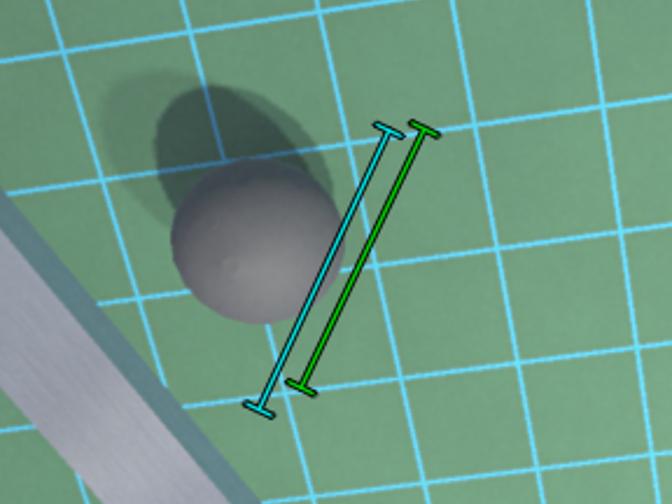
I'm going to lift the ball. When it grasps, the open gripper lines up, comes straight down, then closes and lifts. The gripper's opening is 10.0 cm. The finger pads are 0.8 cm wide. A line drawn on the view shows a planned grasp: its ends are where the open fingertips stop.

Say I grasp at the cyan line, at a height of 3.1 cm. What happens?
It slips out as the fingers close.
